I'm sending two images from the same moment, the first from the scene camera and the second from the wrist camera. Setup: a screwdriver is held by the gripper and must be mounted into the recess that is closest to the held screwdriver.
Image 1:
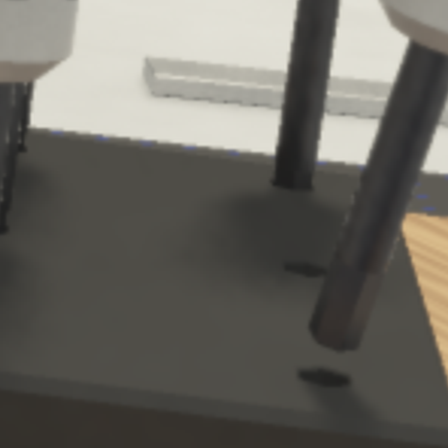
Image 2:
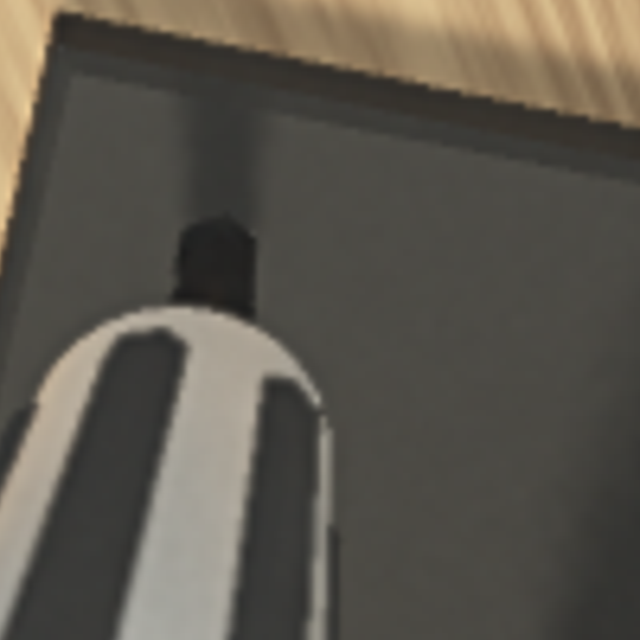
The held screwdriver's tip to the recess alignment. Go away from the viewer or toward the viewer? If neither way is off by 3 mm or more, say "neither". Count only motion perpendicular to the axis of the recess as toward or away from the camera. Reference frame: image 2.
neither
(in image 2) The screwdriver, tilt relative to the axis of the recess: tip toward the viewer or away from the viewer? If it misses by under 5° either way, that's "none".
Away
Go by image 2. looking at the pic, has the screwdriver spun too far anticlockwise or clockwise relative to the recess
anticlockwise
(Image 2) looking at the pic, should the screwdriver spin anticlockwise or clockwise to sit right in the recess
clockwise
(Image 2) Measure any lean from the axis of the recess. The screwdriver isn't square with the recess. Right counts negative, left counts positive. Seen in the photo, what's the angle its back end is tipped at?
7°
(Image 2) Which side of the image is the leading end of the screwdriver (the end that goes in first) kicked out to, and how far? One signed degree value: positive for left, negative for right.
-7°
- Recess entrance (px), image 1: [324, 376]
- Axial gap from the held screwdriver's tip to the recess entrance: 4 mm
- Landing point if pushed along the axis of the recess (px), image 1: [326, 378]
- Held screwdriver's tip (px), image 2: [220, 271]
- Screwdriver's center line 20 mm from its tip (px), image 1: [389, 179]
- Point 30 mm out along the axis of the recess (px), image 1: [363, 116]
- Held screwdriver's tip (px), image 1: [331, 341]
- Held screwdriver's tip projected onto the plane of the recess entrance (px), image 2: [215, 249]
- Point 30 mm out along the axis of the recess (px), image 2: [254, 434]
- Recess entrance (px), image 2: [216, 257]
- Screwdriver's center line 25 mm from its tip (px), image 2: [196, 374]
